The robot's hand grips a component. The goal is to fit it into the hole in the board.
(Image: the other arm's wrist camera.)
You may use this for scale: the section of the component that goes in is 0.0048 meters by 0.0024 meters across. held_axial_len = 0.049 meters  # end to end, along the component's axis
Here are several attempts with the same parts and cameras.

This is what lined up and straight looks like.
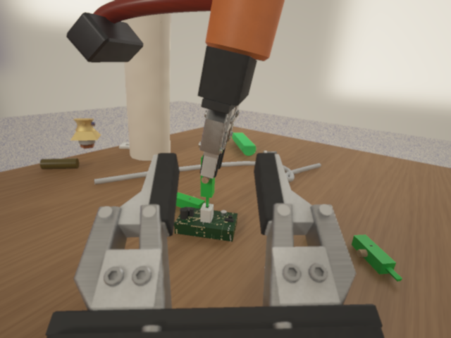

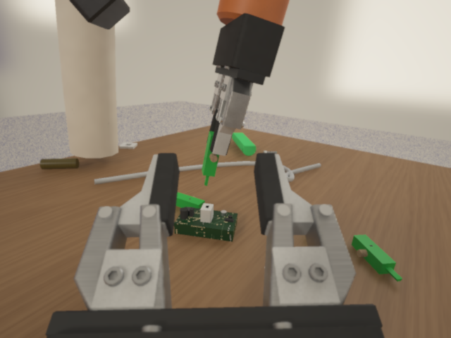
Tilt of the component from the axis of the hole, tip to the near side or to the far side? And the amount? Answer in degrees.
Far side, 3 degrees
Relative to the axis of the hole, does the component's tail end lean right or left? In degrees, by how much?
Right, 9 degrees
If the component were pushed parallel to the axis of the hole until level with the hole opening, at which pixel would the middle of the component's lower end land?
(205, 205)

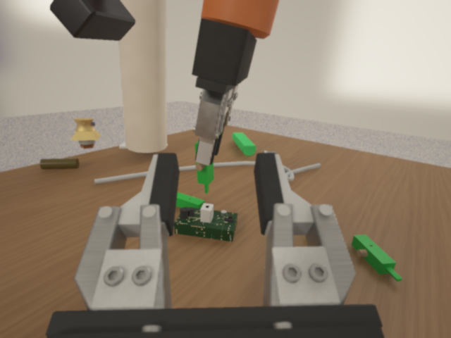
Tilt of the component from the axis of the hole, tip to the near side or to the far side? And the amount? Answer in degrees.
Far side, 6 degrees
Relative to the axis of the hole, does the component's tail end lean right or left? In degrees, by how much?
Left, 4 degrees
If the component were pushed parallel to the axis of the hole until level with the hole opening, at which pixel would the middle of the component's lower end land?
(206, 207)

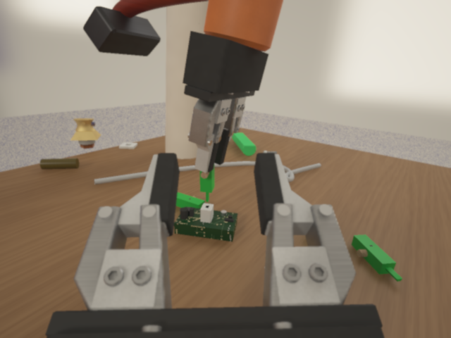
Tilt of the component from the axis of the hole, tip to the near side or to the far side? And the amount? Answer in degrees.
Far side, 2 degrees
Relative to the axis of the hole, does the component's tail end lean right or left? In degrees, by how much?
Left, 1 degree
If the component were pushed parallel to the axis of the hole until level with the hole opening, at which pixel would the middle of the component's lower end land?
(207, 207)

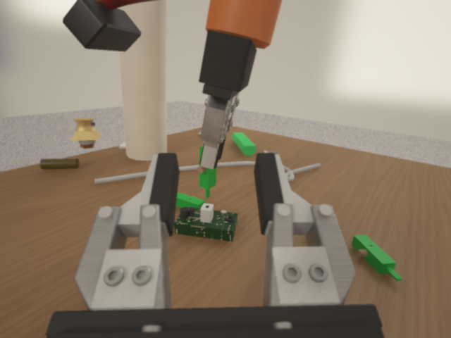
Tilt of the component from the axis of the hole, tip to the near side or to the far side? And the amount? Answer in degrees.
0 degrees
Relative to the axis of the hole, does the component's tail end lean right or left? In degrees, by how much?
0 degrees
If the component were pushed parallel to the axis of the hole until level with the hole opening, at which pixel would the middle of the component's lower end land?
(207, 206)

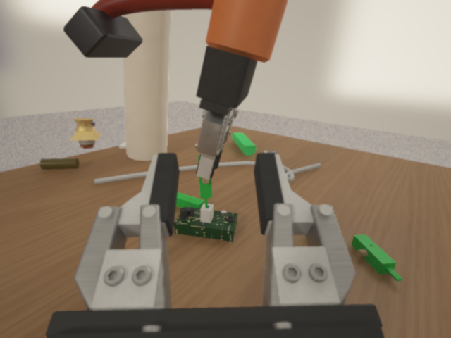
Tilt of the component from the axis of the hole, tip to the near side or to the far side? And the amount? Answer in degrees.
Near side, 2 degrees
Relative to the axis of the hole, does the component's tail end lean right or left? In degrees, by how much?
Left, 4 degrees
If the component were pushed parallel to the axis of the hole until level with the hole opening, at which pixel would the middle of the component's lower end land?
(206, 208)

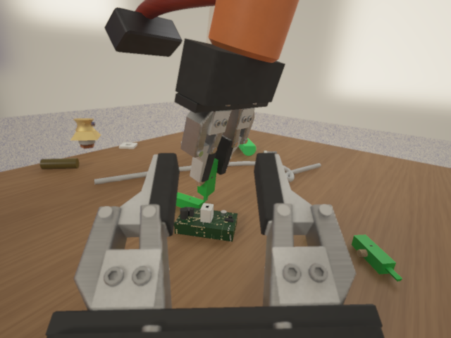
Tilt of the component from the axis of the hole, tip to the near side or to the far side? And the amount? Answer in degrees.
Far side, 21 degrees
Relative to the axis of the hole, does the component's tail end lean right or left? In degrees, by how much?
Right, 2 degrees
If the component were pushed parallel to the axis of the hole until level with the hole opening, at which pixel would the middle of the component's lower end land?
(205, 205)

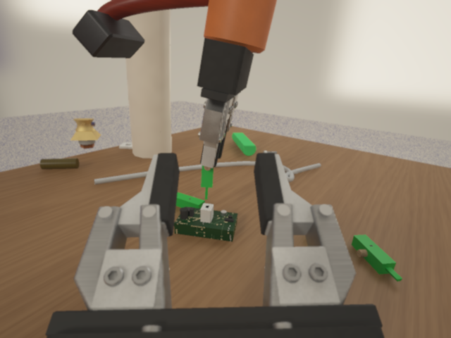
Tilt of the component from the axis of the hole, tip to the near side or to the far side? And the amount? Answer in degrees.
Near side, 15 degrees
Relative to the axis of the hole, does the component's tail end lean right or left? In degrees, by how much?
Right, 2 degrees
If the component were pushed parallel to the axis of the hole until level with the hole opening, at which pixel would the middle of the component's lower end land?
(205, 205)
